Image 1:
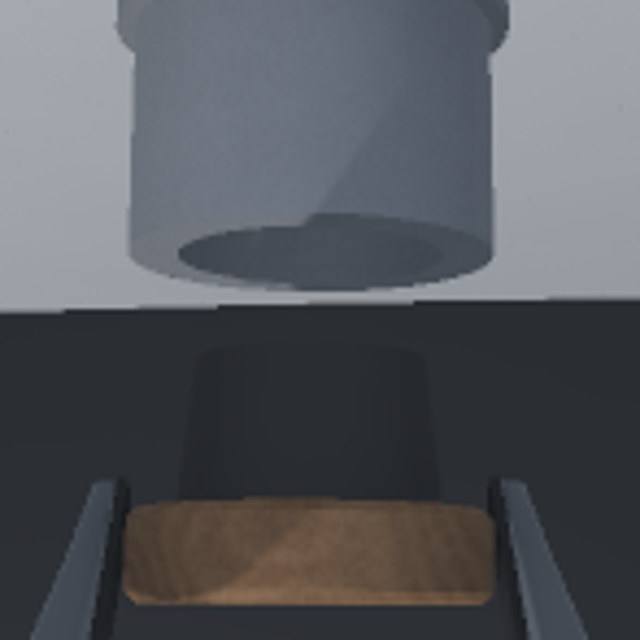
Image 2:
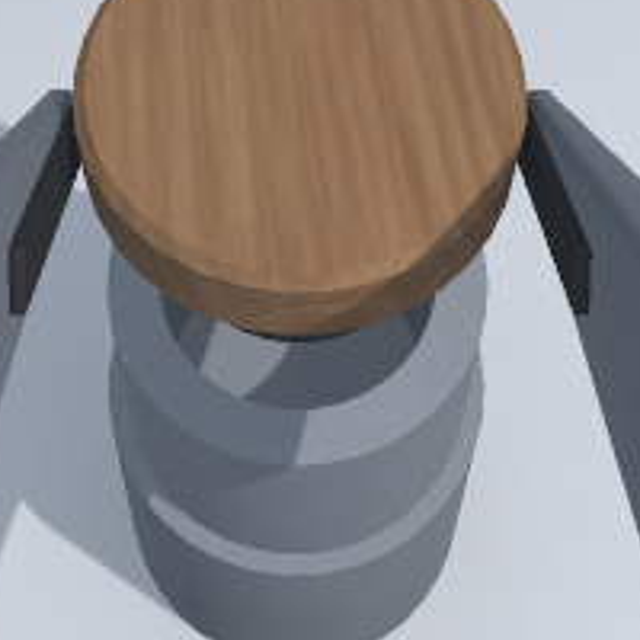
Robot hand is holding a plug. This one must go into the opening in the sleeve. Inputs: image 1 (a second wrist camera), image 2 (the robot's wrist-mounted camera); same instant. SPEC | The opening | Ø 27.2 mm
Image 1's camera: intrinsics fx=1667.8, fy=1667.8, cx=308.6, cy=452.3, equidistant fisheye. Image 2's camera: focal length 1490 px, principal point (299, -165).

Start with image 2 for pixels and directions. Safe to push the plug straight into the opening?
Yes. It's lined up and straight, so push it straight in.
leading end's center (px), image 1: (310, 361)
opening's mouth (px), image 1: (311, 256)
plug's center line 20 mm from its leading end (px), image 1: (309, 560)
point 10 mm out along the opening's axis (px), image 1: (310, 353)
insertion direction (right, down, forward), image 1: [0.01, -0.99, 0.10]
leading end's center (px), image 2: (298, 220)
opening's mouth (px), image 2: (297, 271)
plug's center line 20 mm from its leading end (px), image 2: (299, 101)
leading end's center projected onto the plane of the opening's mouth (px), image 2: (297, 274)
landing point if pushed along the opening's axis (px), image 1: (311, 256)
